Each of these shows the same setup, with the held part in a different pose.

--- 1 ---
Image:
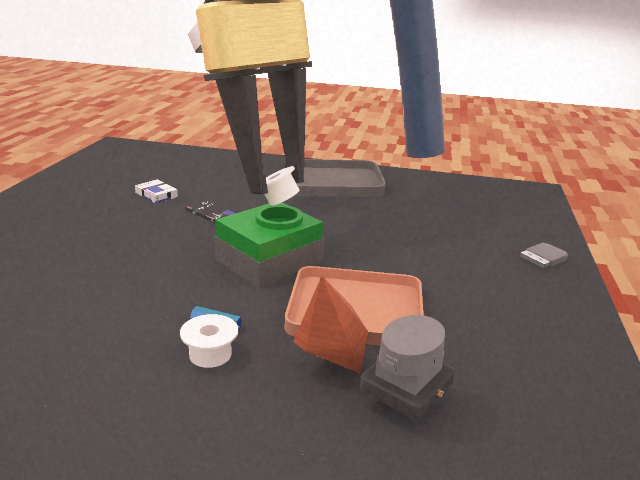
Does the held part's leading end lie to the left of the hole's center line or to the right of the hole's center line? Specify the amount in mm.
Right, 5.7 mm
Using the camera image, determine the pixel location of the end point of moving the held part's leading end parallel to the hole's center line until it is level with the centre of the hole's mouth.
(284, 212)

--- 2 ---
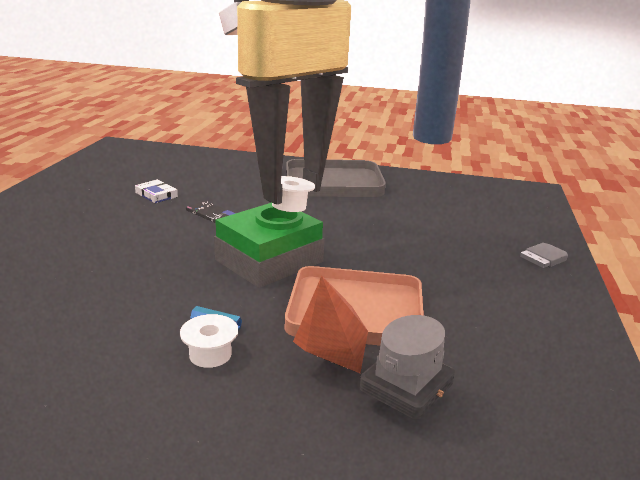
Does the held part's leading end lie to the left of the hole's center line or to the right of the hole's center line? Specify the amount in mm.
Right, 10.1 mm
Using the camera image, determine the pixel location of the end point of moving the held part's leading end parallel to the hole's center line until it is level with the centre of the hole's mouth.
(288, 222)

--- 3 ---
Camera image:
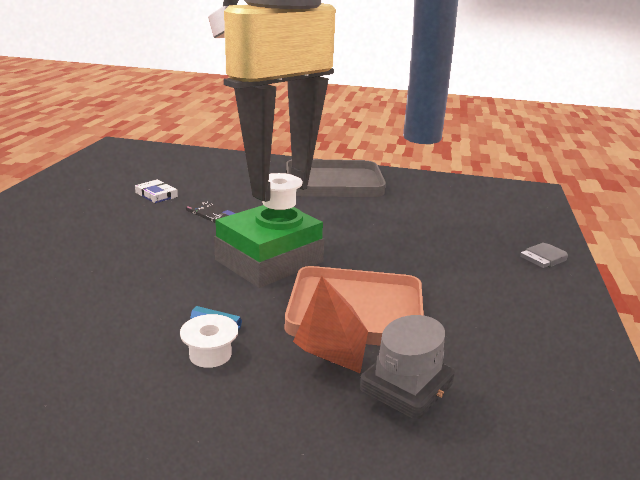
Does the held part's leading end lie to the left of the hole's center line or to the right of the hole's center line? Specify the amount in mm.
0.0 mm
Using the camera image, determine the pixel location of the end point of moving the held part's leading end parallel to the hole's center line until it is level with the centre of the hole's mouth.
(279, 214)

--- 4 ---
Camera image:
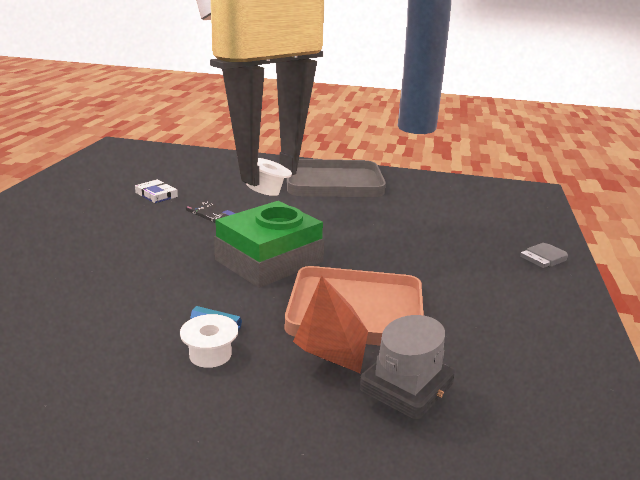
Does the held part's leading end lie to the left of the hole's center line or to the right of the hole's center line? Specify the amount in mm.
Left, 17.4 mm
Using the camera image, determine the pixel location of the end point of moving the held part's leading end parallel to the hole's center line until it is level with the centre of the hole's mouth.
(262, 215)

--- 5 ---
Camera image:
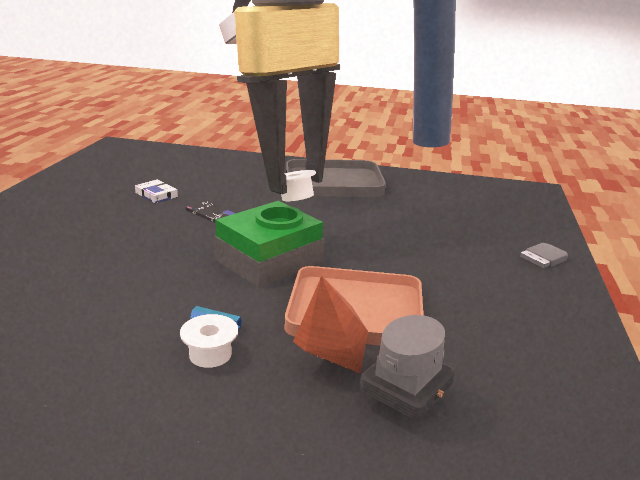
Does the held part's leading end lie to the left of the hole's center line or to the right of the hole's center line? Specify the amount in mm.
Right, 20.0 mm
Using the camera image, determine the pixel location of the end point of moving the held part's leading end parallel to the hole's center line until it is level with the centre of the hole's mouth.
(297, 206)

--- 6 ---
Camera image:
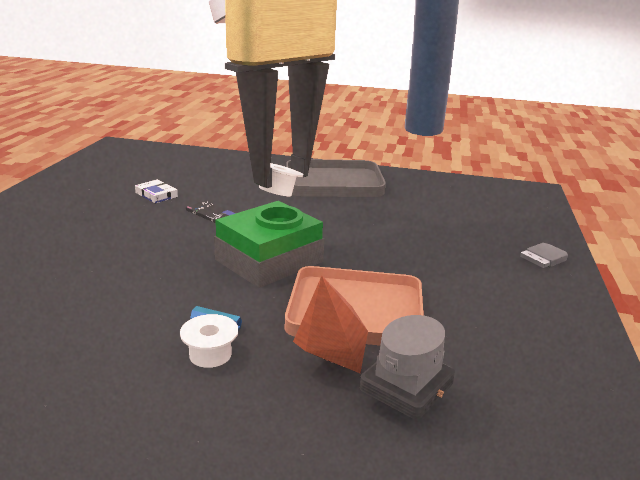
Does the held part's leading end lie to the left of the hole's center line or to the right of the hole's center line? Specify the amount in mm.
Left, 4.5 mm
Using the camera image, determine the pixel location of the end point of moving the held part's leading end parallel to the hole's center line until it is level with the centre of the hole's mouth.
(274, 215)

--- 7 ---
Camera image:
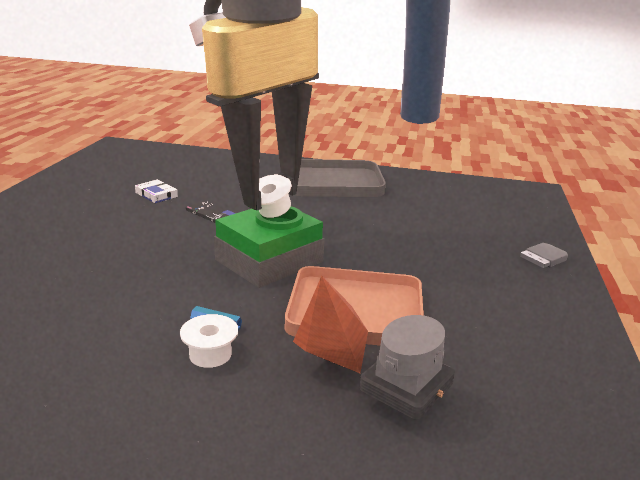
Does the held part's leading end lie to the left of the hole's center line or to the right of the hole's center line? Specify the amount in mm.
Left, 4.5 mm
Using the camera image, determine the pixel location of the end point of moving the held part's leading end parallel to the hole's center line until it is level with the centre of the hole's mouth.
(275, 212)

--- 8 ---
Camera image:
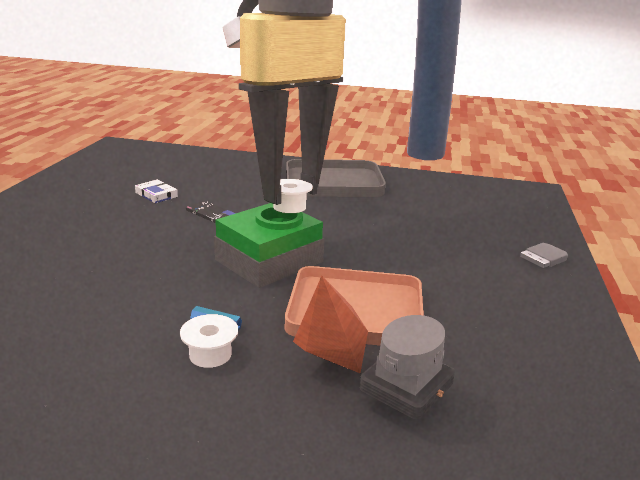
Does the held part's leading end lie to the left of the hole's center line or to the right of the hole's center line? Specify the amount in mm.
Right, 11.2 mm
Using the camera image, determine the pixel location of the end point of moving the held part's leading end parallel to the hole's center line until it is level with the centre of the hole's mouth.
(289, 210)
